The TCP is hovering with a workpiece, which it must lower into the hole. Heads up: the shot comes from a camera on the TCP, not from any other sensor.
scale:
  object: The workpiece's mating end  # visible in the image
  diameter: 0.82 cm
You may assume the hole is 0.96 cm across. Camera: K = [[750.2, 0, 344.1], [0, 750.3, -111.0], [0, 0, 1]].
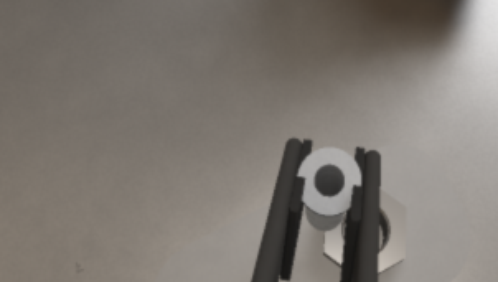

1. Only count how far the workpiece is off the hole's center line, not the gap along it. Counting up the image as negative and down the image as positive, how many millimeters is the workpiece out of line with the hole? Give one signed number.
-2.6 mm

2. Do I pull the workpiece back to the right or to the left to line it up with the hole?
right

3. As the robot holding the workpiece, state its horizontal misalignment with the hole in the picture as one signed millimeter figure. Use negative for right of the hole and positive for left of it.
+9.0 mm
